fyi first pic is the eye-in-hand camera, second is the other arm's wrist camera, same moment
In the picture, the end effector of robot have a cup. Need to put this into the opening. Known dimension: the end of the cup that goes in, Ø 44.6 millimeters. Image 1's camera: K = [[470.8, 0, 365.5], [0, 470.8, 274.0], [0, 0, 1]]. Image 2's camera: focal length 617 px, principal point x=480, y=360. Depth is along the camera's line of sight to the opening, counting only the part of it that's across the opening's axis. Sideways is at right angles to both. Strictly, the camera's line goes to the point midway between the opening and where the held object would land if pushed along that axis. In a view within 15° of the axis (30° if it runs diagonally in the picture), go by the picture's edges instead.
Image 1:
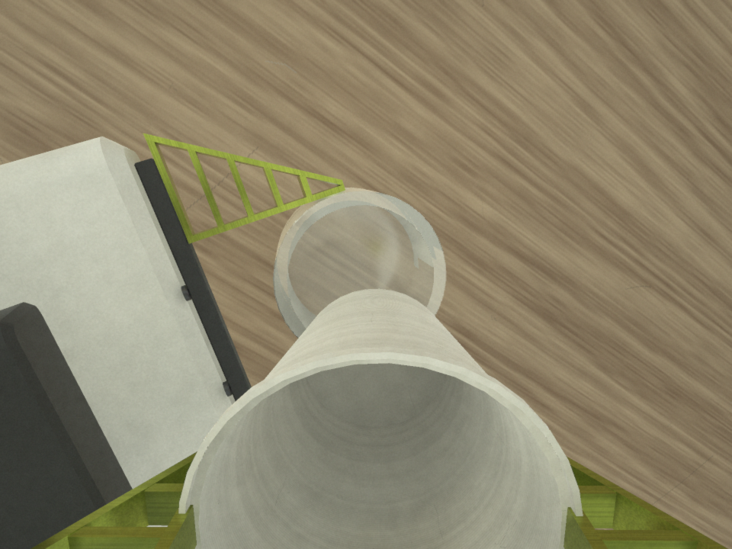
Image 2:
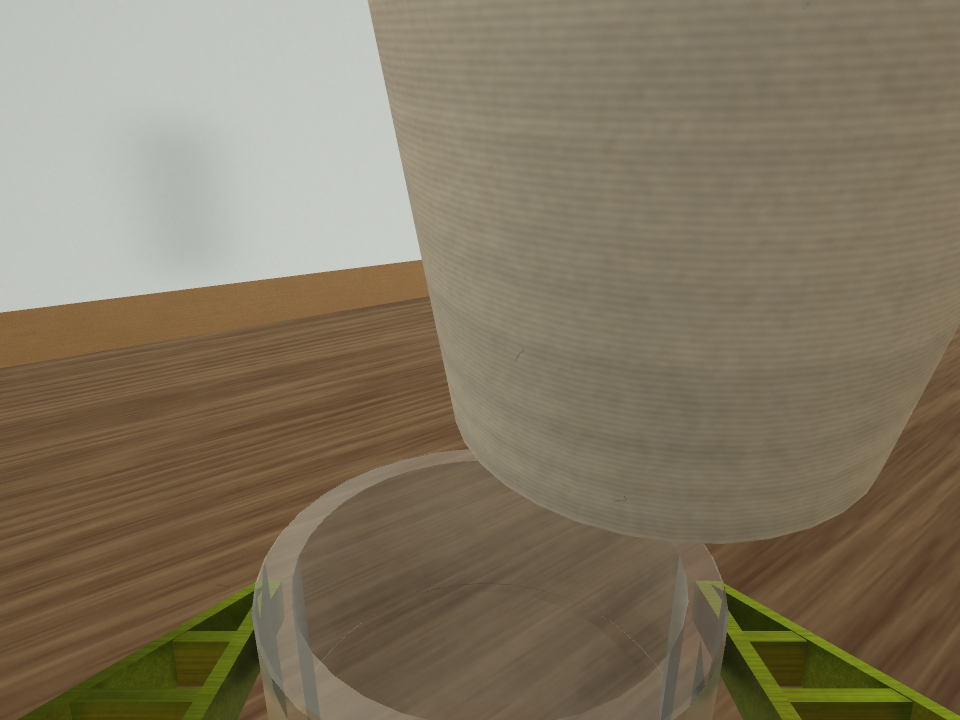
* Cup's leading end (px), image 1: x=375, y=360
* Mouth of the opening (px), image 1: x=362, y=280
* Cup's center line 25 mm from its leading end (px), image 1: x=376, y=400
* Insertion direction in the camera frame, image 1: [-0.15, -0.21, 0.97]
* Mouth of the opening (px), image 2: x=489, y=555
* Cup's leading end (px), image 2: x=653, y=394
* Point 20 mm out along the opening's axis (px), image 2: x=489, y=421
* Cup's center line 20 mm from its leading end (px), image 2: x=672, y=217
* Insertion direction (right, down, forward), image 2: [0.00, 0.94, 0.35]
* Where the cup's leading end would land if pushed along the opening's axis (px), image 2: x=633, y=583
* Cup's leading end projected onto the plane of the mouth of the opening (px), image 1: x=362, y=332

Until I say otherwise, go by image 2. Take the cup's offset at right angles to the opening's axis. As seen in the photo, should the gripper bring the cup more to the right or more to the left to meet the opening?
It should bring it more to the left.

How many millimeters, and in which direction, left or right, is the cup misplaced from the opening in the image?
18.7 mm, right

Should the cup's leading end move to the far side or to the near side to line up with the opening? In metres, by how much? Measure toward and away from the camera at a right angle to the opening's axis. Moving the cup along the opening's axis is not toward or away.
0.0027 m to the far side

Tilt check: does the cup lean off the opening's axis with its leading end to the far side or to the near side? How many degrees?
9° to the far side

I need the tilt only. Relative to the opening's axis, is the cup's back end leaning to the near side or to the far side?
Near side

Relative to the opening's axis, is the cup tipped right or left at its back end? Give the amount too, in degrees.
1° left

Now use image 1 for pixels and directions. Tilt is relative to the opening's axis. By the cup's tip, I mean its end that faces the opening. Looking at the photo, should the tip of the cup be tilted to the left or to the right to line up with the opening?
To the left.

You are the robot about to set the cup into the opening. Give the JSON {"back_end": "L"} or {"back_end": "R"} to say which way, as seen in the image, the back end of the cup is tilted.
{"back_end": "L"}
